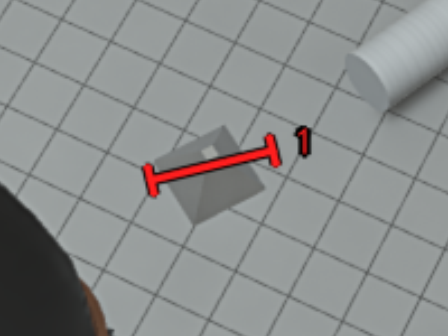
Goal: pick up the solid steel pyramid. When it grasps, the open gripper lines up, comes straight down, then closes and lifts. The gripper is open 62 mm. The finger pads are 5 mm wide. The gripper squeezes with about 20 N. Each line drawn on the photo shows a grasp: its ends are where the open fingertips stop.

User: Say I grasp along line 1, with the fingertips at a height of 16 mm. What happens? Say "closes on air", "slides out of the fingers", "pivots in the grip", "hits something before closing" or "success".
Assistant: slides out of the fingers
